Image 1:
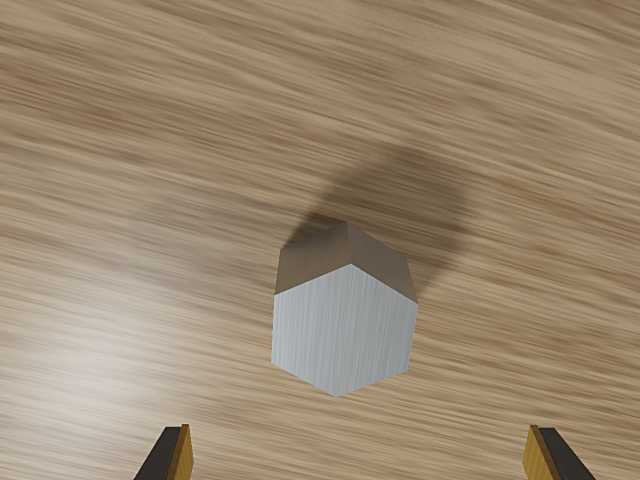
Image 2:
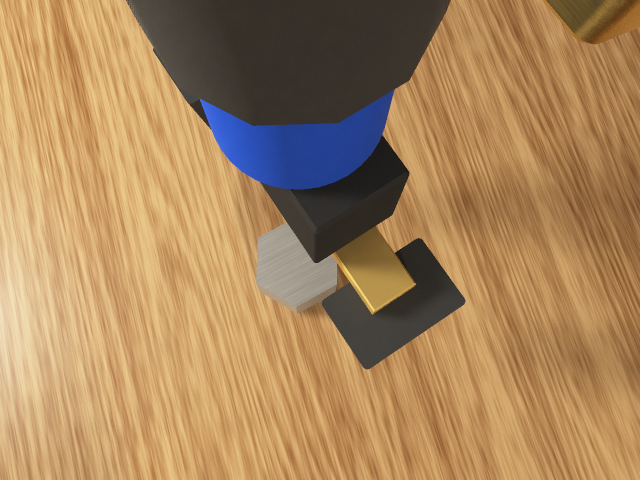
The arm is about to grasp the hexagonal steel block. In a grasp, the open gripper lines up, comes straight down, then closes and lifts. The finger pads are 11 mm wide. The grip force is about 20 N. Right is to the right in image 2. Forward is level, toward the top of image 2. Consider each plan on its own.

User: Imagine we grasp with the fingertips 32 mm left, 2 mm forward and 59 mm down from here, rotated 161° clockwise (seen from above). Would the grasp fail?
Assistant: Yes.

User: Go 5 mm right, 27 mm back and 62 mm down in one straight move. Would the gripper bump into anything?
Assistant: Yes

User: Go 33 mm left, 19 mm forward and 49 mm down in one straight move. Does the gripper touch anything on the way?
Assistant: Yes
